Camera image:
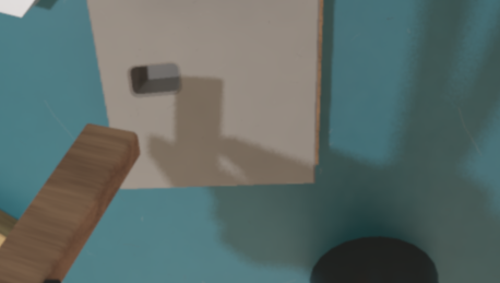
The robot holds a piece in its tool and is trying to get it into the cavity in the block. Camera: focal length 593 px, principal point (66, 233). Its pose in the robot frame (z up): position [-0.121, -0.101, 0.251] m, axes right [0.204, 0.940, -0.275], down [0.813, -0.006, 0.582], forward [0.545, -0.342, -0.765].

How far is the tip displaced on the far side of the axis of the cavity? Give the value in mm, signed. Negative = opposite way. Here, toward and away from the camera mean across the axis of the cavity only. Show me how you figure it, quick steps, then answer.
Tip at (113, 138), cavity at (154, 80)
Gap along the axis ≈ 65.5 mm
Pushed straight in, it lands at (151, 58)
Its miss has a component of 18.7 px nearer to the camera
Scale that way ≈ 2.55 px/mm
Offset = 18.7 / 2.55 = 7.3 mm
Answer: -7.3

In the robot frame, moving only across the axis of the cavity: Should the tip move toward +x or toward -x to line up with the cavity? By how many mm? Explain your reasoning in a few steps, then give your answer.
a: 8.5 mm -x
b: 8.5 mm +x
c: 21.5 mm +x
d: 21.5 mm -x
Move to the right ≈ 4.5 mm, along [0.50, 0.86, 0.00]
Move further from the camera ≈ 7.3 mm, along [0.86, -0.50, 0.00]
x: 4.5 × 0.5 + 7.3 × 0.86 = 8.5 mm
Answer: b

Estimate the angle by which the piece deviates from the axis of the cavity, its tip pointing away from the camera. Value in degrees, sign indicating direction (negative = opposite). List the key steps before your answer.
Tip at (113, 138)
50 mm back along its center line: (27, 269)
If it were straight, that would be at (66, 239)
The difference has a component of 52.8 px further from the camera
At about 3.09 px/mm, that's 52.8 / 3.09 = 17.1 mm
Its rear end leans asin(17.1 / 50) = 20° that way, so its tip points nearer to the camera
Answer: -20

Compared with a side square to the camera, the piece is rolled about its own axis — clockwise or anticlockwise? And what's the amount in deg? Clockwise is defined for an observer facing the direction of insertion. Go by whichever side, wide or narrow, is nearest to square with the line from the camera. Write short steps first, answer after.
Across its tip, its midline runs from (90, 133) to (138, 143)
Square to the camera, that would run from (91, 123) to (136, 153)
So it's rolled about 32° anticlockwise
Answer: anticlockwise, 32°

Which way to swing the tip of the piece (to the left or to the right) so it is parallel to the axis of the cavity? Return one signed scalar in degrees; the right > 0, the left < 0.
-7

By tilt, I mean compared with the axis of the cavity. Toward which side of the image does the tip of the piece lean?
Right

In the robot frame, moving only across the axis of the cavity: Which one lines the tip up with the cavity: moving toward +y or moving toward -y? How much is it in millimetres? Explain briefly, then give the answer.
Move to the right ≈ 4.5 mm, along [0.50, 0.86, 0.00]
Move further from the camera ≈ 7.3 mm, along [0.86, -0.50, 0.00]
y: 4.5 × 0.86 + 7.3 × -0.5 = 0.2 mm
Answer: +y, 0.2 mm

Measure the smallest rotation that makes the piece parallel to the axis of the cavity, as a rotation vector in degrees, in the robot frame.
[-16, -14, 0]

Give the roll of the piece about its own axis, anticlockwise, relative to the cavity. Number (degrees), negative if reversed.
-6

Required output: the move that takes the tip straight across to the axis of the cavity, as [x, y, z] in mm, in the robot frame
[8.6, 0.2, 0.0]

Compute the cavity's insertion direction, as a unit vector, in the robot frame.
[0.00, 0.00, -1.00]
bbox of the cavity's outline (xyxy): [128, 63, 180, 95]
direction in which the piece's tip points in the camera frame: [0.47, -0.73, 0.49]
